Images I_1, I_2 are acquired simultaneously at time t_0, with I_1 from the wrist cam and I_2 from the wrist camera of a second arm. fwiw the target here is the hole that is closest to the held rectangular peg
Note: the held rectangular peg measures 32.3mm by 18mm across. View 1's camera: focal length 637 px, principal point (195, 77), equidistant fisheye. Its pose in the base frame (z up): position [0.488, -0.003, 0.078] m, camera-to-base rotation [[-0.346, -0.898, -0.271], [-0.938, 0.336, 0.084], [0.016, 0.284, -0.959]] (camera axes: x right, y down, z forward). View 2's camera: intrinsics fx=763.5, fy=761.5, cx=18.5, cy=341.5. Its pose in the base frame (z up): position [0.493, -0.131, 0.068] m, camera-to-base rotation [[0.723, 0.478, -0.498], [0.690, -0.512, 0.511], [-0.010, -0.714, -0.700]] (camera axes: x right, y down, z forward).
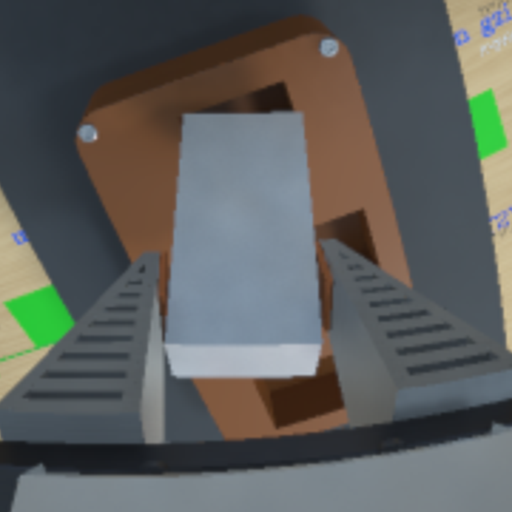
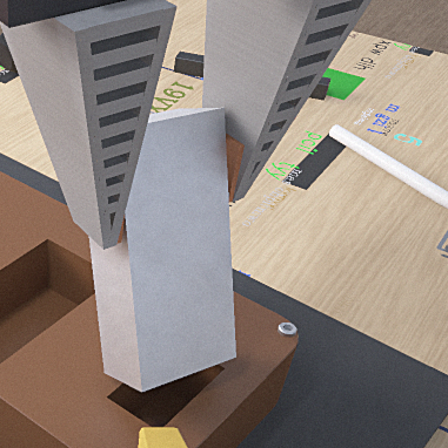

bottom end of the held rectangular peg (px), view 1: (243, 136)
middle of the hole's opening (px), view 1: (241, 126)
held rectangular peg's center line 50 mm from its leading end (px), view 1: (243, 292)
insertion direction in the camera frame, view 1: [-0.02, -0.28, 0.96]
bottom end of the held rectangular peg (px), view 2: (169, 365)
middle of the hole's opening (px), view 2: (166, 382)
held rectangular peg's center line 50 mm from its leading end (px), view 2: (155, 188)
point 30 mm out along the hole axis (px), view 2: (181, 304)
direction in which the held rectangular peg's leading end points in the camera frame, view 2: [0.14, 0.93, 0.34]
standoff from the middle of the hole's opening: 7.2 mm
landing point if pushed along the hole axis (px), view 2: (166, 382)
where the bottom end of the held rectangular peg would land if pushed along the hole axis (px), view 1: (241, 127)
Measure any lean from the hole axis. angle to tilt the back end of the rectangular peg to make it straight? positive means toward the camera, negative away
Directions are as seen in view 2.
+22°
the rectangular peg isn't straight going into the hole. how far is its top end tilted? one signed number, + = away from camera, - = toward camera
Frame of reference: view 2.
+22°
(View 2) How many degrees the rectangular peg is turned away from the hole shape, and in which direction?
17° clockwise
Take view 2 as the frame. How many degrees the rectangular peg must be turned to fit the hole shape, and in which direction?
17° counterclockwise
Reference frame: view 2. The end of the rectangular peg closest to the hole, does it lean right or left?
It leans right.
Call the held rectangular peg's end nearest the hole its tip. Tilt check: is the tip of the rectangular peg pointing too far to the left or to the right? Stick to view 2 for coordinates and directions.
right
